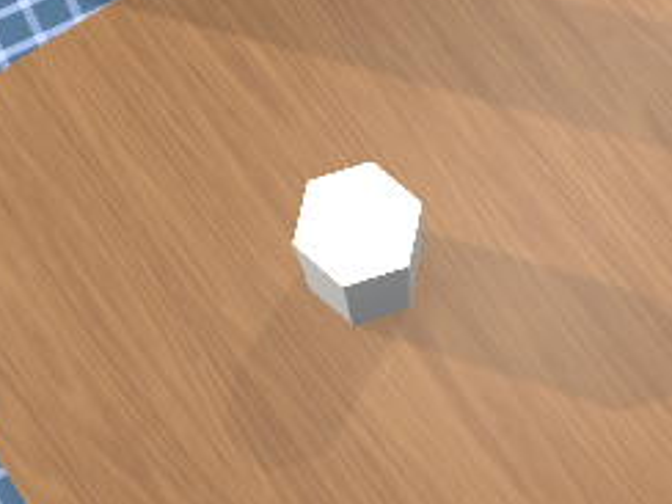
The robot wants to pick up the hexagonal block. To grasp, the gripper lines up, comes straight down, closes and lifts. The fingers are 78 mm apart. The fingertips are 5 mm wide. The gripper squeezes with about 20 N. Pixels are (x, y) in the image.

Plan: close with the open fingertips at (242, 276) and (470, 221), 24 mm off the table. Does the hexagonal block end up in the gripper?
Yes.
